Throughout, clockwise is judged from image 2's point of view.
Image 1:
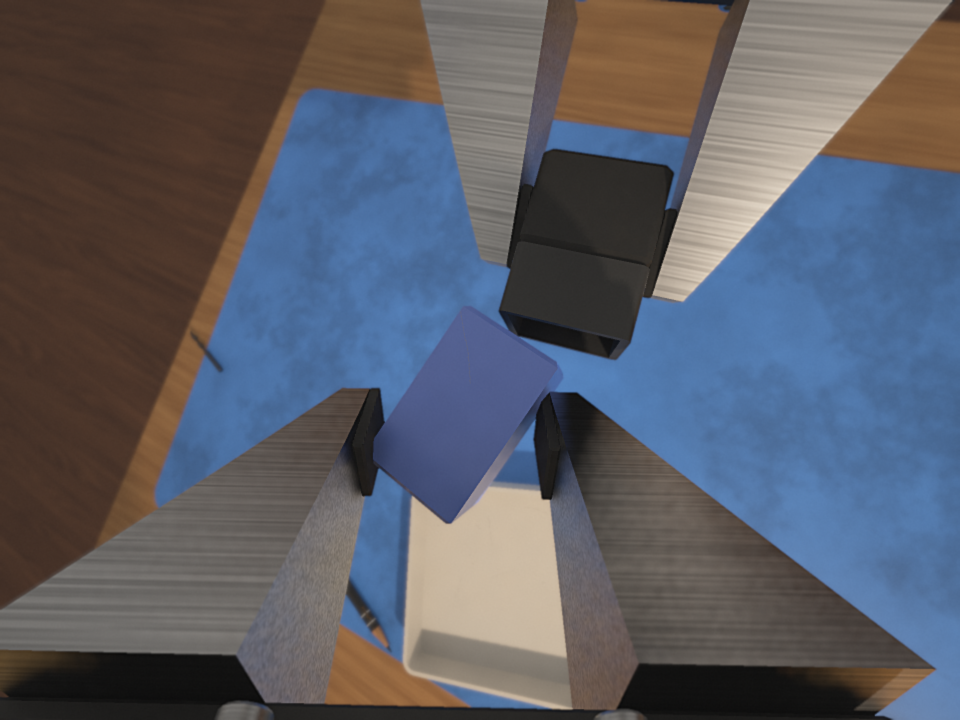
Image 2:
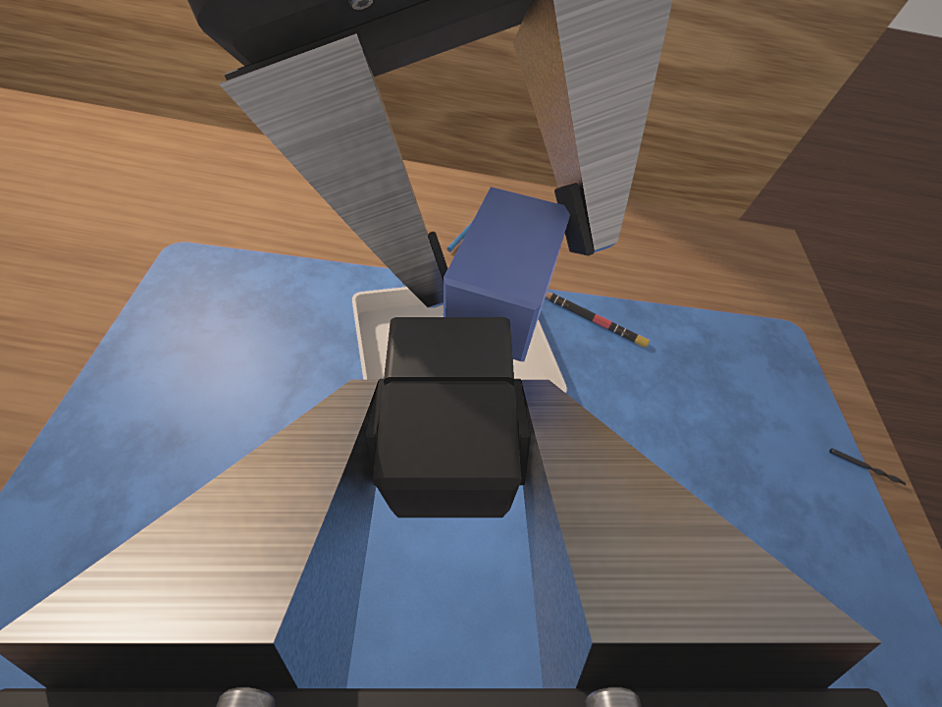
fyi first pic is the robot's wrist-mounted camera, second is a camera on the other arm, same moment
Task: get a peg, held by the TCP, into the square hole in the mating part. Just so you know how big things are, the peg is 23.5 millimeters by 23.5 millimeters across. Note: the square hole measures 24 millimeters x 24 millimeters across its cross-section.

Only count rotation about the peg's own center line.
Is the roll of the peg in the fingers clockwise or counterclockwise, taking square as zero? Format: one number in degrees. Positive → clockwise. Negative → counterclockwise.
+17
